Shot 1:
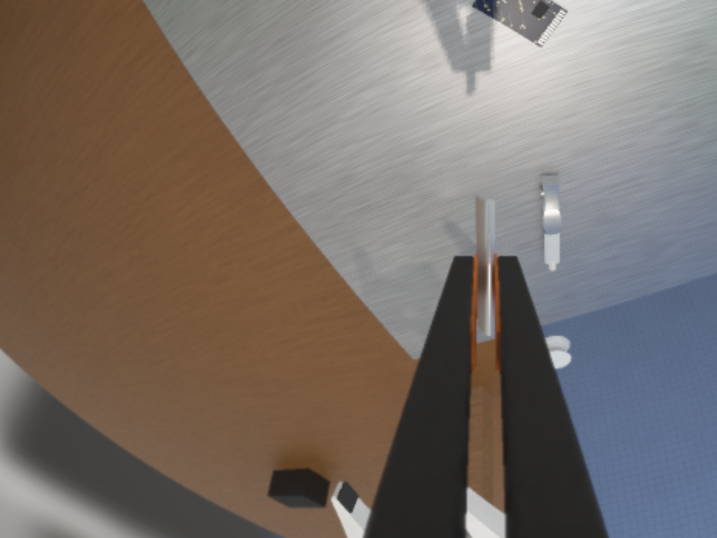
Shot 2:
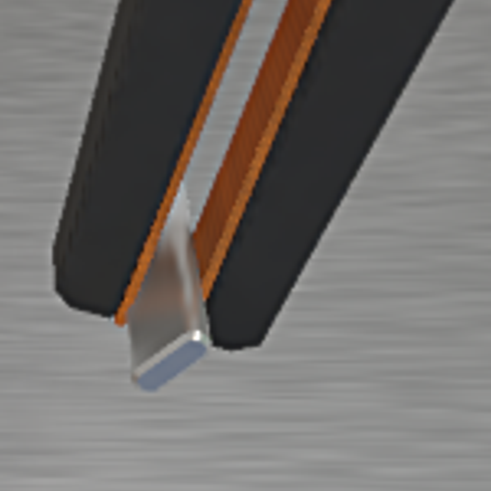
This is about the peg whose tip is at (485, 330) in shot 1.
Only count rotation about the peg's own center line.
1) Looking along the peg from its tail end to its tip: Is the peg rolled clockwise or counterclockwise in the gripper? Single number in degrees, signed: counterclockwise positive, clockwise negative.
30
